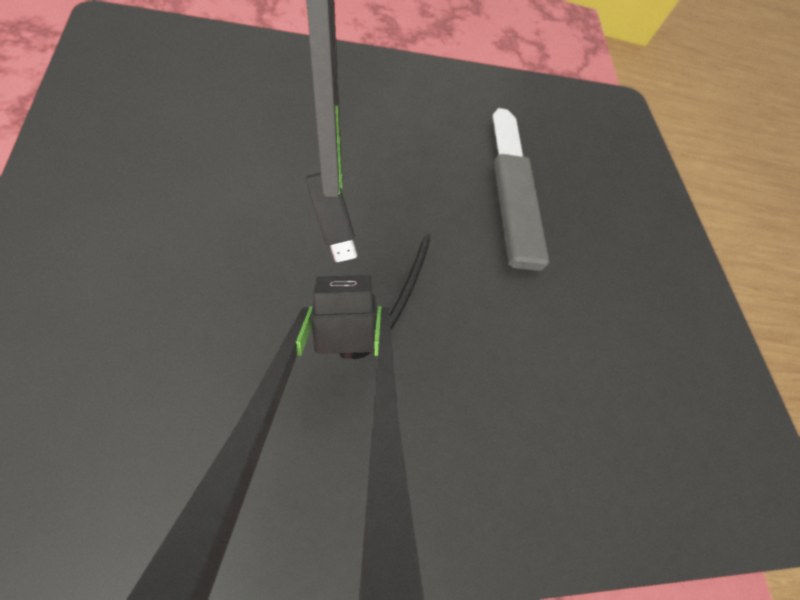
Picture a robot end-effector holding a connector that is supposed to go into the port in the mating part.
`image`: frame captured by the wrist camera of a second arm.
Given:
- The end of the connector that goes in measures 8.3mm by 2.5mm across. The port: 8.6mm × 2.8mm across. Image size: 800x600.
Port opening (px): x=343, y=283
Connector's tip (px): x=346, y=258
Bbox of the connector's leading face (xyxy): [335, 255, 357, 262]
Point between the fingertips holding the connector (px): x=333, y=191
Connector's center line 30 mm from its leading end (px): x=320, y=175
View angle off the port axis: 64°
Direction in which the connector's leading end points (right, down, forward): [0.23, 0.86, 0.46]
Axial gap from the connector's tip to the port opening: 8 mm
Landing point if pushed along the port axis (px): x=347, y=278
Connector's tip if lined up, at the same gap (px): x=342, y=263
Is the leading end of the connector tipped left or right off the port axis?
Right
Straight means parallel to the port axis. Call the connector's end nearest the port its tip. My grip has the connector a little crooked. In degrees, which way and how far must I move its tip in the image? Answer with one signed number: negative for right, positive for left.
13°
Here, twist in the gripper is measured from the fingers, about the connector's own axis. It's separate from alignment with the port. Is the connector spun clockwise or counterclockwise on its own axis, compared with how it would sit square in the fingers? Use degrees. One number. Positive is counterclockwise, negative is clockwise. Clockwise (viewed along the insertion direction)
0
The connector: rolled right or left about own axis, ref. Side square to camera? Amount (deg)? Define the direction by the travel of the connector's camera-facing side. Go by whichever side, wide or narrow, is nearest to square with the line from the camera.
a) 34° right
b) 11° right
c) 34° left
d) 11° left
d
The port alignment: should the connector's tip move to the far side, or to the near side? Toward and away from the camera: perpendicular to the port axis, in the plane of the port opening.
Near side
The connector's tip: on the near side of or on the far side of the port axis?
Far side
